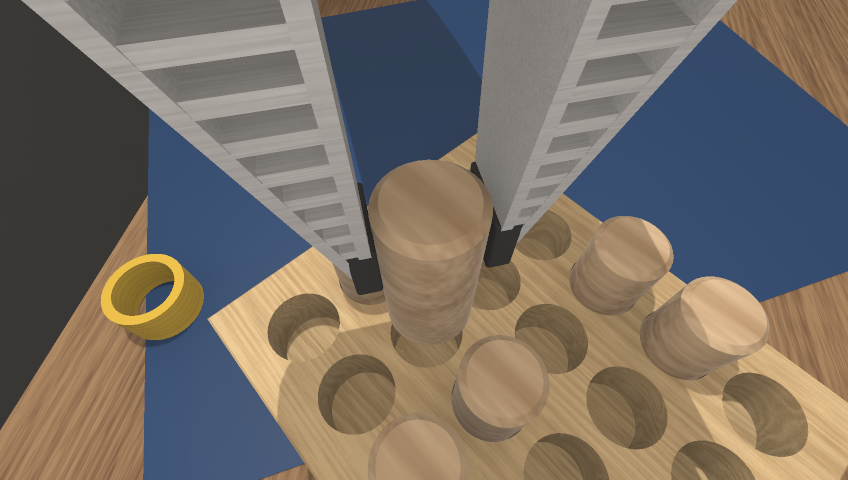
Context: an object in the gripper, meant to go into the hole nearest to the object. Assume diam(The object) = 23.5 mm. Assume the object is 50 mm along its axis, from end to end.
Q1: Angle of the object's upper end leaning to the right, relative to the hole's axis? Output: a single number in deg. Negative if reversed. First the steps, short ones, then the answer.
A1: Bottom at (429, 307)
50 mm back along its center line: (430, 201)
If it were straight, that would be at (430, 201)
The difference has a component of 0.0 px to the right
At about 5.4 px/mm, that's 0.0 / 5.4 = 0.0 mm
Its upper end leans asin(0.0 / 50) = 0° that way
Answer: 0
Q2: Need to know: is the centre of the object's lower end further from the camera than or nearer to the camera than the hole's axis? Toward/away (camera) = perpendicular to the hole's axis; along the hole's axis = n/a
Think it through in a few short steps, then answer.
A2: Bottom at (429, 307), hole at (426, 331)
Gap along the axis ≈ 23.8 mm
Pushed straight in, it lands at (428, 335)
Its miss has a component of 3.5 px nearer to the camera
Scale that way ≈ 2.86 px/mm
Offset = 3.5 / 2.86 = 1.2 mm
Answer: Nearer
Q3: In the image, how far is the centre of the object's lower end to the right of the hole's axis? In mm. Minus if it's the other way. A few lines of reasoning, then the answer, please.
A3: Bottom at (429, 307), hole at (426, 331)
Gap along the axis ≈ 23.8 mm
Pushed straight in, it lands at (428, 335)
Its miss has a component of 2.3 px to the right
Scale that way ≈ 2.97 px/mm
Offset = 2.3 / 2.97 = 0.8 mm
Answer: +0.8
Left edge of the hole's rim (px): (390, 331)
